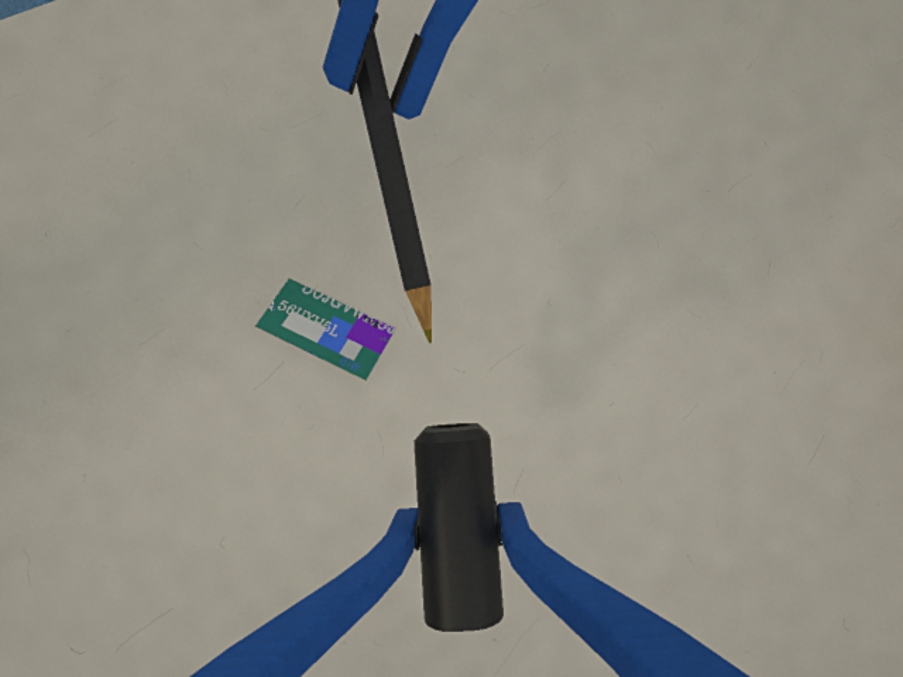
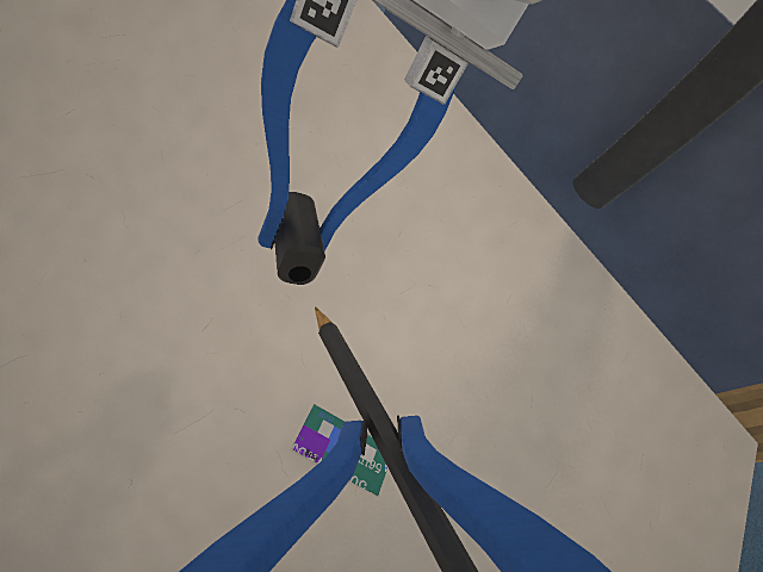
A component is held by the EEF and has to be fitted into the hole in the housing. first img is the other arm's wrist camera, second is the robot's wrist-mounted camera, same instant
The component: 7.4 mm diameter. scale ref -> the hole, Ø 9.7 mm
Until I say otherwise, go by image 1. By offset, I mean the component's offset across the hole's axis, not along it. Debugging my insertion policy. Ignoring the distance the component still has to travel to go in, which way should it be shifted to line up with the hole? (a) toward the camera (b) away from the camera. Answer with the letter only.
b
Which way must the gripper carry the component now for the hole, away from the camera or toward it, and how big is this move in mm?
Away from the camera, 2 mm.
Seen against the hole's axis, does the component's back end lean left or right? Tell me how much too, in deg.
left, 9°
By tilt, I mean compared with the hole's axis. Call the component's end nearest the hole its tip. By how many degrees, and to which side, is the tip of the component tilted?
9° to the right
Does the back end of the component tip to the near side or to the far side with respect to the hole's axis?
near side
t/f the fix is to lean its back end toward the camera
false
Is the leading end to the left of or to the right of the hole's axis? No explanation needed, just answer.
left
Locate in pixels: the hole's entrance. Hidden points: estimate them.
(450, 426)
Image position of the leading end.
(430, 342)
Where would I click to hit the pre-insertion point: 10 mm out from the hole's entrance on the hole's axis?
(447, 384)
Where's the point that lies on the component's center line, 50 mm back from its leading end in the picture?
(382, 132)
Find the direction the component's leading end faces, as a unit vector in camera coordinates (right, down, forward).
[0.21, 0.97, 0.12]
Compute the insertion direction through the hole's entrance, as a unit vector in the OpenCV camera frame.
[0.07, 0.99, -0.10]
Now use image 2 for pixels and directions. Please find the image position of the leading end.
(315, 307)
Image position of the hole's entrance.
(299, 274)
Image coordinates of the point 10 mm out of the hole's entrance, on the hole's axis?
(302, 291)
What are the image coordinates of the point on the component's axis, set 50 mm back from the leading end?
(368, 404)
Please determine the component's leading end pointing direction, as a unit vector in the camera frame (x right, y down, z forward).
[-0.45, -0.57, 0.69]
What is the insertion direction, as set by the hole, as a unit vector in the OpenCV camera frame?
[-0.23, -0.72, 0.65]
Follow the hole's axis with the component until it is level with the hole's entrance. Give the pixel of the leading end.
(309, 271)
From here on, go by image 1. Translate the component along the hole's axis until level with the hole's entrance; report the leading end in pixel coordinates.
(435, 427)
